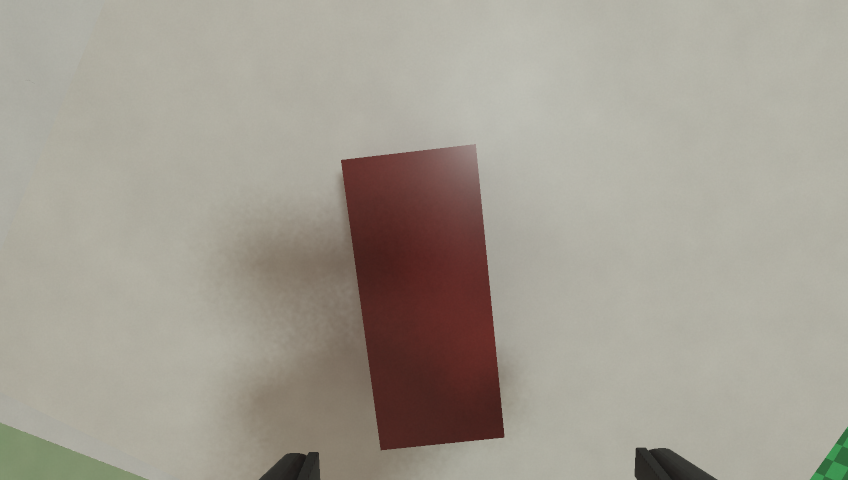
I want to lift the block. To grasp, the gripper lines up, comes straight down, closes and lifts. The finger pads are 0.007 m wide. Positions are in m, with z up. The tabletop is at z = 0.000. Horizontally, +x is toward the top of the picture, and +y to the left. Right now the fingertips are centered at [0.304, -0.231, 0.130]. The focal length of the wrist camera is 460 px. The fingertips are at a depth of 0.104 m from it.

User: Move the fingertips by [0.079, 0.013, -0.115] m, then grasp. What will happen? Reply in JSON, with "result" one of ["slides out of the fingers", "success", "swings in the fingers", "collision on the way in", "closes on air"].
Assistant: {"result": "slides out of the fingers"}

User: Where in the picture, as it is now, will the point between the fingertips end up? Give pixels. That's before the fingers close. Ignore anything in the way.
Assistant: [422, 144]

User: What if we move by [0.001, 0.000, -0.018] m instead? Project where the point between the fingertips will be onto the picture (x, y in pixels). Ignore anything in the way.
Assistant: [469, 418]

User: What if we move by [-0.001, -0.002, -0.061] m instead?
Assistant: [463, 361]

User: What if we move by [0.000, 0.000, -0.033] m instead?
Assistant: [465, 395]

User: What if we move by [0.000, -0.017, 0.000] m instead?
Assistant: [551, 462]
